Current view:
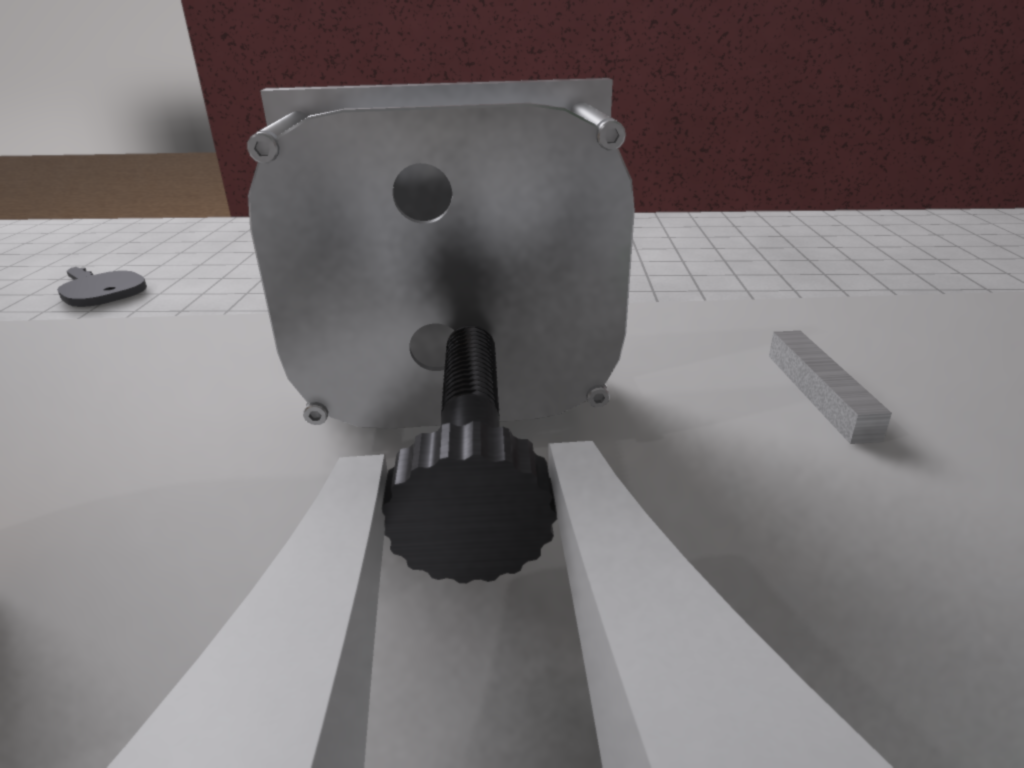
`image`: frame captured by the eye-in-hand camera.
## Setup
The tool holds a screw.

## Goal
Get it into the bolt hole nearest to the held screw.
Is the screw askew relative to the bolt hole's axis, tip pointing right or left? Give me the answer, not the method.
right
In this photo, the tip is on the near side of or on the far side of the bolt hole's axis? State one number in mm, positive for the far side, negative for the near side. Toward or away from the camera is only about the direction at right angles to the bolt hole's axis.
-1.5
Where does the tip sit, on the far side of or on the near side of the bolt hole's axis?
near side
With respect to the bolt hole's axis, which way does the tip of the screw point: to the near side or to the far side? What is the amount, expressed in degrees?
3.8° to the near side
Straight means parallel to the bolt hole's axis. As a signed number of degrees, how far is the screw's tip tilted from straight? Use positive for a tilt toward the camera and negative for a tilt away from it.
+3.8°
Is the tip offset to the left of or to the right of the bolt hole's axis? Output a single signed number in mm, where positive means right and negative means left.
7.0
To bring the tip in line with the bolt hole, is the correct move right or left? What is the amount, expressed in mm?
7.0 mm left
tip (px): [470, 345]
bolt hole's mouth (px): [435, 347]
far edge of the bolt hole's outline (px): [436, 371]
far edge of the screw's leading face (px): [470, 366]
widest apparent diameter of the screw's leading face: 48 px
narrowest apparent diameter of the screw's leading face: 42 px
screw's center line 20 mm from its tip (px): [470, 402]
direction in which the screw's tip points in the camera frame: [-0.05, -0.54, 0.84]
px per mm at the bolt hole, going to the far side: 4.4
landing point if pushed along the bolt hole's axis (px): [470, 340]
